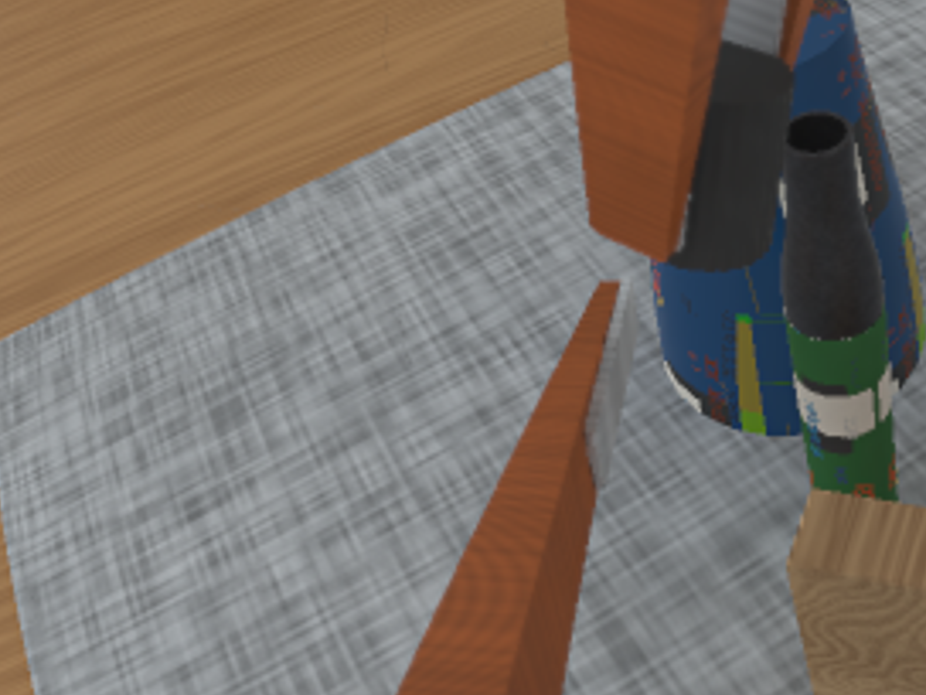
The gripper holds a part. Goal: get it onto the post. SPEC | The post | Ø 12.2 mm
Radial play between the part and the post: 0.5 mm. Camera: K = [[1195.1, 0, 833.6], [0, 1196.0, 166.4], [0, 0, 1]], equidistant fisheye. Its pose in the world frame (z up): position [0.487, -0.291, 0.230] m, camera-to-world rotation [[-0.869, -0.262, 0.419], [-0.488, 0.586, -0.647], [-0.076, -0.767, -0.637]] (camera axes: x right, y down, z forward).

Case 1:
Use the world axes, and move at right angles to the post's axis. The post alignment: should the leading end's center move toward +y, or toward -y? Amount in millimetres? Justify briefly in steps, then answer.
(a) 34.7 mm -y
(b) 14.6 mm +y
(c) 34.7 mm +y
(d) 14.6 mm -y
Move to the right ≈ 18.6 mm, along [-0.79, -0.61, 0.00]
Move away from the viewer ≈ 29.5 mm, along [0.61, -0.79, 0.00]
y: 18.6 × -0.61 + 29.5 × -0.79 = -34.7 mm
So: a

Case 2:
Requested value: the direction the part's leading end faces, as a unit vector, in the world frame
[0.10, 0.26, -0.96]

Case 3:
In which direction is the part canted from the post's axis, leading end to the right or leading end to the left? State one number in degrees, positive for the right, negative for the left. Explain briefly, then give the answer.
Leading end at (702, 231)
20 mm back along its center line: (716, 100)
If it were straight, that would be at (678, 114)
The difference has a component of 38.4 px to the right
At about 7.93 px/mm, that's 38.4 / 7.93 = 4.8 mm
Its rear end leans asin(4.8 / 20) = 14° that way, so its leading end points to the left
So: -14

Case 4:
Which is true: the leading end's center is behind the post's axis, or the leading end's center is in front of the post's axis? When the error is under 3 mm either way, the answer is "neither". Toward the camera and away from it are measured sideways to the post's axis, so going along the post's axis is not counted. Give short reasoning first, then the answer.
Leading end at (702, 231), post at (815, 132)
Gap along the axis ≈ 9.1 mm
Pushed straight on, it lands at (711, 279)
Its miss has a component of 129.0 px toward the viewer
Scale that way ≈ 4.37 px/mm
Offset = 129.0 / 4.37 = 29.5 mm
So: in front

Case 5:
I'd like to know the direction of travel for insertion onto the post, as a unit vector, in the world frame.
[0.00, 0.00, -1.00]

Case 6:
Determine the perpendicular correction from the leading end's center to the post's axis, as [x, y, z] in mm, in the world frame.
[3.1, -34.7, 0.0]

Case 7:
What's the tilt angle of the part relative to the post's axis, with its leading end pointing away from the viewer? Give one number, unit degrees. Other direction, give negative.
-9

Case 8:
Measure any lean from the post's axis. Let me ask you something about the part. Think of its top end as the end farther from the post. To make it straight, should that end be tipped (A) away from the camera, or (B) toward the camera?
B

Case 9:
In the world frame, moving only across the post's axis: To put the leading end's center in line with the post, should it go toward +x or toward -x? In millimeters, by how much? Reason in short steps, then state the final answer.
Move to the right ≈ 18.6 mm, along [-0.79, -0.61, 0.00]
Move away from the viewer ≈ 29.5 mm, along [0.61, -0.79, 0.00]
x: 18.6 × -0.79 + 29.5 × 0.61 = 3.3 mm
So: +x, 3.3 mm
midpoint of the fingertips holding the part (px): (686, 186)
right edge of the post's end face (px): (853, 127)
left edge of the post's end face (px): (777, 138)
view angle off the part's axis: 57 degrees
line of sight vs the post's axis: 52 degrees
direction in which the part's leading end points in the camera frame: [-0.15, 0.86, 0.48]
